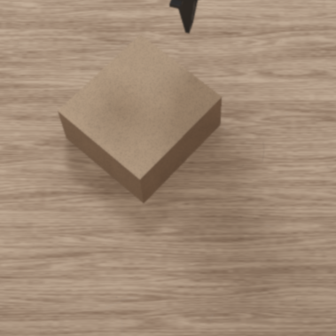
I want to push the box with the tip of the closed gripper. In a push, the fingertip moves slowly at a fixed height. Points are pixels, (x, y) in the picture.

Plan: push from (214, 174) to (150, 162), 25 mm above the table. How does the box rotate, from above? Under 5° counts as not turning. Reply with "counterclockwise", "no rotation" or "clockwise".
clockwise
